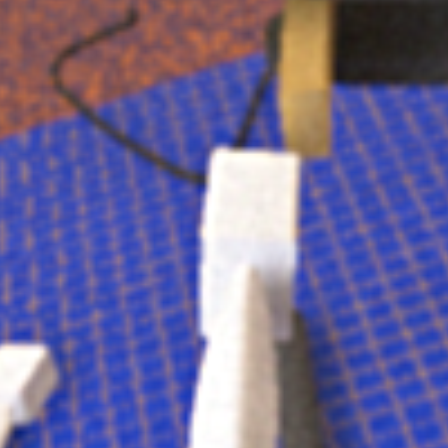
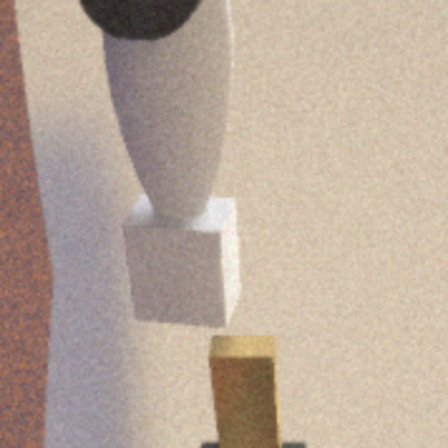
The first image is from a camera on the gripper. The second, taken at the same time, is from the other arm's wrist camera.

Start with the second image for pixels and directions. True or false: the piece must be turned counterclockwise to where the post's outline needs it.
True

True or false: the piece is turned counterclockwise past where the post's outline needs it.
False

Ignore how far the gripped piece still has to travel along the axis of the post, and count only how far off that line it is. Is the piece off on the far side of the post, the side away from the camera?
Yes

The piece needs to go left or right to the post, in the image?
Right

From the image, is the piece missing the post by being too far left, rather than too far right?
Yes
